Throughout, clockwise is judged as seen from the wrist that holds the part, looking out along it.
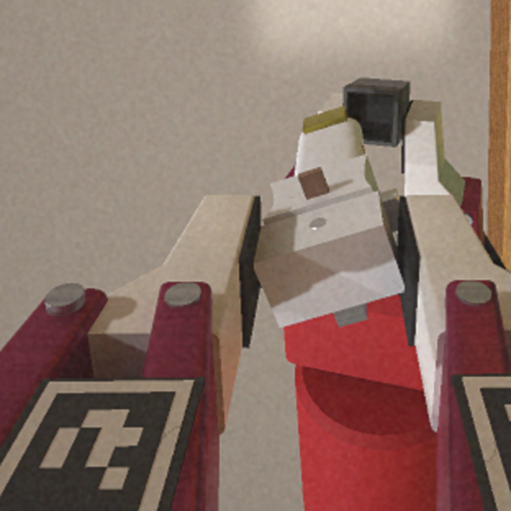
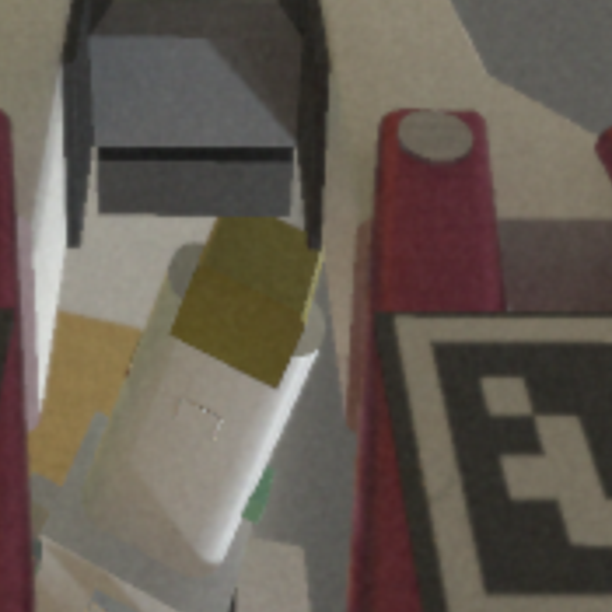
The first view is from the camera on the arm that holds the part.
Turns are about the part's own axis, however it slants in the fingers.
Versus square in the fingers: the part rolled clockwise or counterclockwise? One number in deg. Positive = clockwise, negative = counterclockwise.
-18.8
